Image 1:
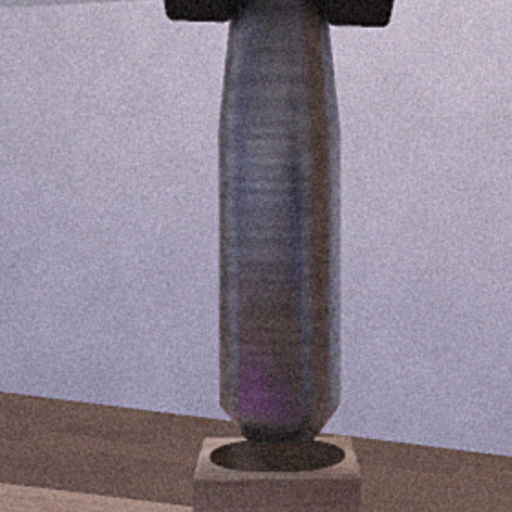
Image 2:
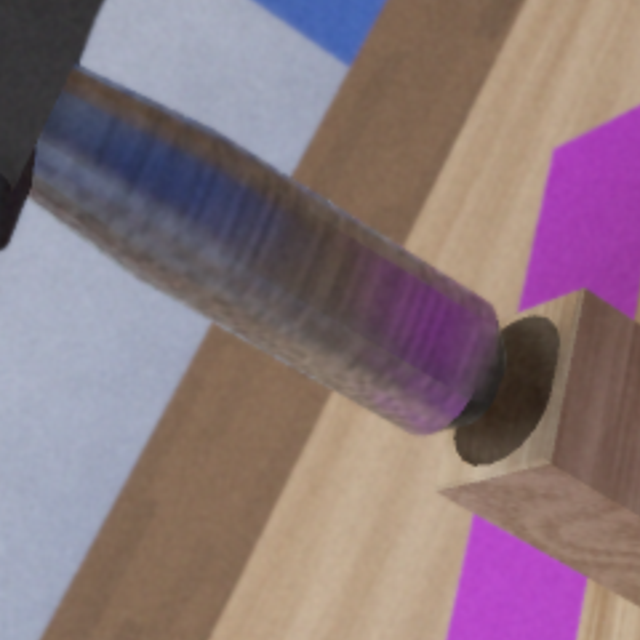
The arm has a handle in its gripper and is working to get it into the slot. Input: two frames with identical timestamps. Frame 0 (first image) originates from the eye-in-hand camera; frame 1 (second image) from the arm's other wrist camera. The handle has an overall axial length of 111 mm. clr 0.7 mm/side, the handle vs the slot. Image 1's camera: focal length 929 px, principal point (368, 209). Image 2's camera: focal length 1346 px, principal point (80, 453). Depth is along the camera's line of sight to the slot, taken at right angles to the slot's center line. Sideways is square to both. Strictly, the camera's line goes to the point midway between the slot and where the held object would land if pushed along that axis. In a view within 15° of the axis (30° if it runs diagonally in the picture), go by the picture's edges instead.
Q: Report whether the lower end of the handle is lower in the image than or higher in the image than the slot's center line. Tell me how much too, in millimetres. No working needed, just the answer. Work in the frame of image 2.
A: Lower, 1 mm

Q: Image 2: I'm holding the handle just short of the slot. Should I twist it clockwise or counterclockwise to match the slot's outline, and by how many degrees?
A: Counterclockwise, 13 degrees.

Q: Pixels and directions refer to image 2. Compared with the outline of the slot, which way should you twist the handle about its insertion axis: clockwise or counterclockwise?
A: Twist it counterclockwise.

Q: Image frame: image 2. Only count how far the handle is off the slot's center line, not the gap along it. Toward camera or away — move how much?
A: 2 mm toward the camera.

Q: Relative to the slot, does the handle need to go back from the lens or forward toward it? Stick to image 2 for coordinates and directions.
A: Forward toward the lens, 2 mm.

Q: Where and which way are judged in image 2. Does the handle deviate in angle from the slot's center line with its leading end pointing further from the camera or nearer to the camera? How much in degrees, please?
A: Further, 1°
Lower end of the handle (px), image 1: (280, 435)
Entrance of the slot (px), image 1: (277, 454)
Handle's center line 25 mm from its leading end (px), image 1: (279, 230)
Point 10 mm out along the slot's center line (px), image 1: (279, 371)
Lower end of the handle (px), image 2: (477, 384)
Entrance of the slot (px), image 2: (505, 390)
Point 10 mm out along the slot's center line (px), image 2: (428, 342)
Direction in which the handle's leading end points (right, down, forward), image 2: [0.83, 0.42, 0.36]
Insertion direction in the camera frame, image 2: [0.83, 0.43, 0.35]
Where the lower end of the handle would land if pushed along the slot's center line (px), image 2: (490, 392)
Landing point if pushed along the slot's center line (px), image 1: (280, 449)
